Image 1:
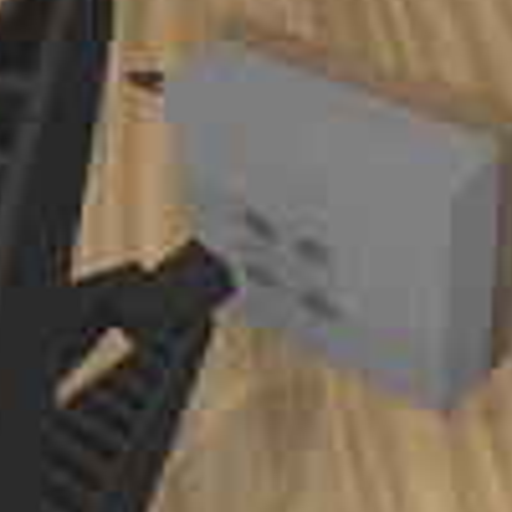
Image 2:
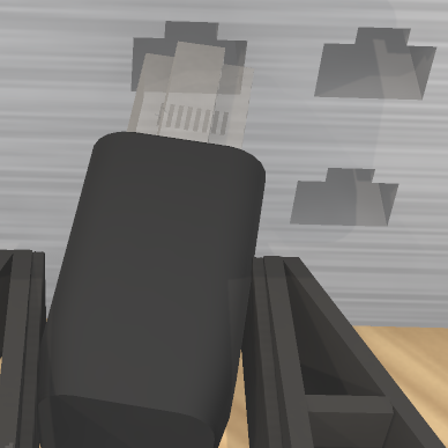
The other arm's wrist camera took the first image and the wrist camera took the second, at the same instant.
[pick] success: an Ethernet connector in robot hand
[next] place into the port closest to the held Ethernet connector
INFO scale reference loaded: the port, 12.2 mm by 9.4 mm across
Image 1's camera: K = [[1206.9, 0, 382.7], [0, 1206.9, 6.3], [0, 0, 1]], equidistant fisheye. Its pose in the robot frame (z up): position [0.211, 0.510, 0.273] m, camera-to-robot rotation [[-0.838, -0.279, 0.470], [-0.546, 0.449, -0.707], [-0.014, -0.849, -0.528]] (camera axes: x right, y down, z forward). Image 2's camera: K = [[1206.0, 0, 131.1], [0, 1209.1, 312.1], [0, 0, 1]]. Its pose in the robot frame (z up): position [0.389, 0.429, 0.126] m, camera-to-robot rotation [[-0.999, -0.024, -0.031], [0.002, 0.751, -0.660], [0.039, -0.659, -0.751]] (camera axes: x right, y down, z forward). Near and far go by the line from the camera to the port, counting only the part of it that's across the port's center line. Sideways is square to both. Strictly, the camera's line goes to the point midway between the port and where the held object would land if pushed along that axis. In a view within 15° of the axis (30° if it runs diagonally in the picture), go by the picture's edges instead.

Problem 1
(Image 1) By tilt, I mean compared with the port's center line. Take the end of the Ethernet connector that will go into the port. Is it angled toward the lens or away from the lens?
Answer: Toward the lens
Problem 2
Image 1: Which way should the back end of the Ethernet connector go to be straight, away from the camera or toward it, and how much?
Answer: Toward the camera, 10 degrees.
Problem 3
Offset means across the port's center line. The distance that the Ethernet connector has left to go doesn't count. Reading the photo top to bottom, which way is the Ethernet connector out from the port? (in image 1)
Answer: Toward the bottom
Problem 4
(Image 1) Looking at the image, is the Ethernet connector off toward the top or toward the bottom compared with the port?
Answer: It's off toward the bottom of the image.
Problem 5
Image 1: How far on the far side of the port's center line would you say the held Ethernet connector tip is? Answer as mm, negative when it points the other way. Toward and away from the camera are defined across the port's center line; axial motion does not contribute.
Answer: -0.4
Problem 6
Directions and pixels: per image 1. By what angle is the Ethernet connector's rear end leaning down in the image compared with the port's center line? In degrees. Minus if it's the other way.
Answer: -5
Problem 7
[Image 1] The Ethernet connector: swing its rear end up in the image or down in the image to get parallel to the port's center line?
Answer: Down
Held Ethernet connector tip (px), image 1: [253, 235]
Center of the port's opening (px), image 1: [256, 228]
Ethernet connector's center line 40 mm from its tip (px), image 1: [144, 318]
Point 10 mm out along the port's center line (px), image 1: [233, 249]
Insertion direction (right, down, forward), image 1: [0.55, -0.45, 0.71]
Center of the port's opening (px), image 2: [188, 66]
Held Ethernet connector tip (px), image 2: [197, 82]
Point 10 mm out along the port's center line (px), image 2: [191, 126]
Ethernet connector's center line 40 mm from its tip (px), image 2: [135, 388]
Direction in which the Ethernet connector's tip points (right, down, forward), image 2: [0.17, -0.79, 0.59]
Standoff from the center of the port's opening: 2.4 mm
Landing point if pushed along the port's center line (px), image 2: [197, 68]
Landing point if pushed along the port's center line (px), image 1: [259, 230]
